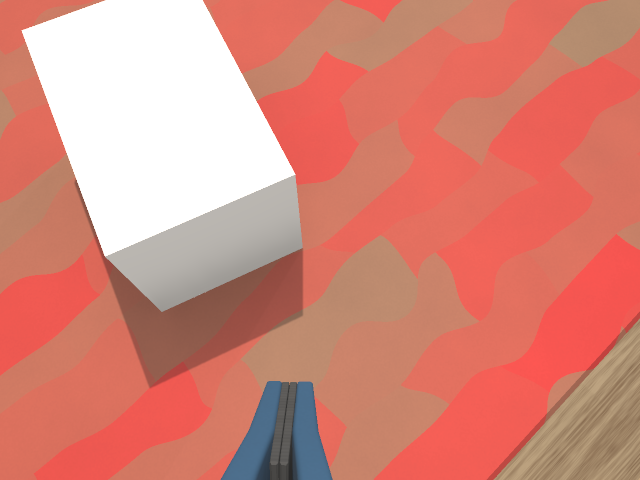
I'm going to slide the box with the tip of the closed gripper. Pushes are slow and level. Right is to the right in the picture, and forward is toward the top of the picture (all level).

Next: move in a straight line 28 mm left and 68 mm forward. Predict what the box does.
It slides along with almost no turn.

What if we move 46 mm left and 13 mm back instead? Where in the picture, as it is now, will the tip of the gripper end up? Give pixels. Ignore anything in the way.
[119, 461]

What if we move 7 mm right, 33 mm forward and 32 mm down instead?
[317, 320]

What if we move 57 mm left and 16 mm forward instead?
[91, 351]

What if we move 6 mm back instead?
[289, 432]

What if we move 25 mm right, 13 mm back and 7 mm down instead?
[379, 462]
